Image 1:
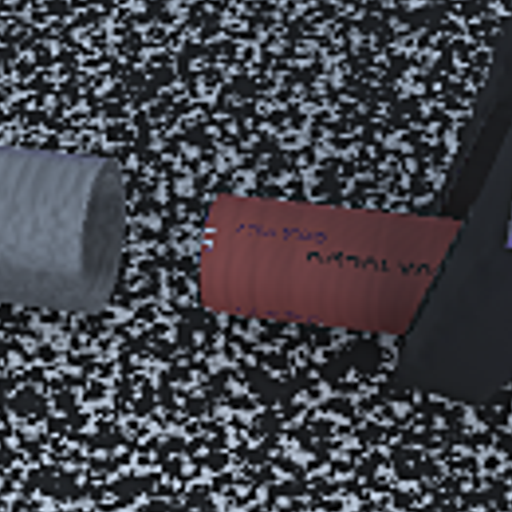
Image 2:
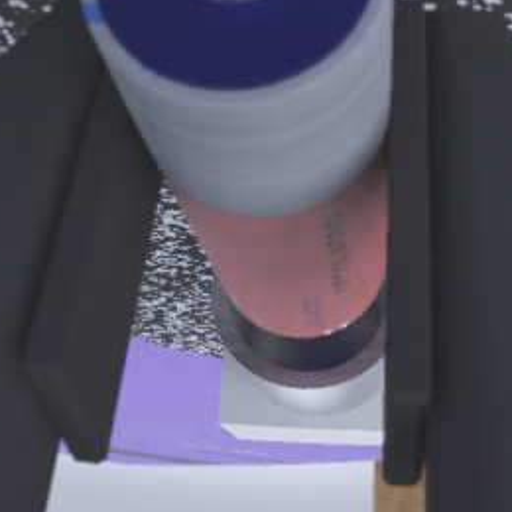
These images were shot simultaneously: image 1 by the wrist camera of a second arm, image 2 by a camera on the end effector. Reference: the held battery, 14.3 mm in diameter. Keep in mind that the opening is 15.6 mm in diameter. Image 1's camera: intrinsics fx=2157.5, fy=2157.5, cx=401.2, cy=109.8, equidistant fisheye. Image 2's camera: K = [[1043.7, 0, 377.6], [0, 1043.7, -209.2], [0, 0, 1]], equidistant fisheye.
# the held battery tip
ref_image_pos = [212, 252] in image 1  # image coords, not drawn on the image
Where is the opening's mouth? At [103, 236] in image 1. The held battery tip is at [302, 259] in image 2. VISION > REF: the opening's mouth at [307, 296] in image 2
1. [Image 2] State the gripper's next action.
It's lined up and straight, so guide it straight in.
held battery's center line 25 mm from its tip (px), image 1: [417, 276]
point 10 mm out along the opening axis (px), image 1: [182, 246]
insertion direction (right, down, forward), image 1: [-0.98, -0.10, 0.14]
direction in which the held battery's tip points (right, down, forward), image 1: [-0.98, -0.10, 0.14]
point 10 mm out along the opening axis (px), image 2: [300, 271]
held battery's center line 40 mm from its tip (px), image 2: [255, 58]
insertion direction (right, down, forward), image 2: [0.00, 0.65, 0.76]
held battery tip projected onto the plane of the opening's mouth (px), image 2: [311, 295]
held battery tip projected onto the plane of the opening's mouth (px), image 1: [102, 239]
